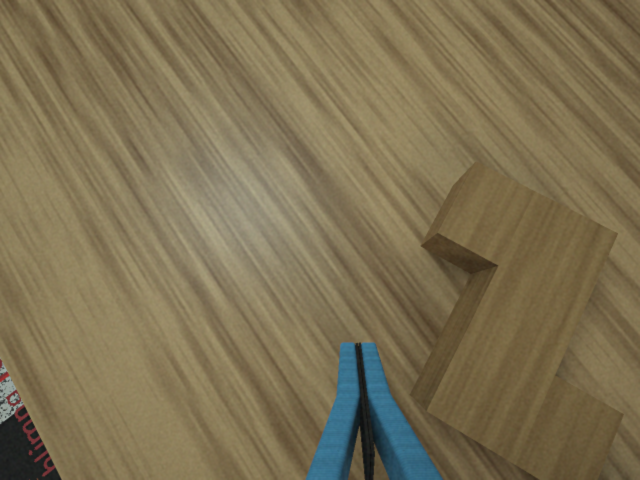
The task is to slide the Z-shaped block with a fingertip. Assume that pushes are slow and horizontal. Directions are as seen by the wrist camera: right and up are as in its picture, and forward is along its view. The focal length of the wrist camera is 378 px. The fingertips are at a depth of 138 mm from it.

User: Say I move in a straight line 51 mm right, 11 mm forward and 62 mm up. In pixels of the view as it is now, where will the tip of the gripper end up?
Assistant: [485, 193]

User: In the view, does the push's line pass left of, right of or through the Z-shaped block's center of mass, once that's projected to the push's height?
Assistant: Left of it

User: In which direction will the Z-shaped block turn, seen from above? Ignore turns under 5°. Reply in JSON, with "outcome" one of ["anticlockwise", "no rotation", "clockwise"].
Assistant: {"outcome": "clockwise"}
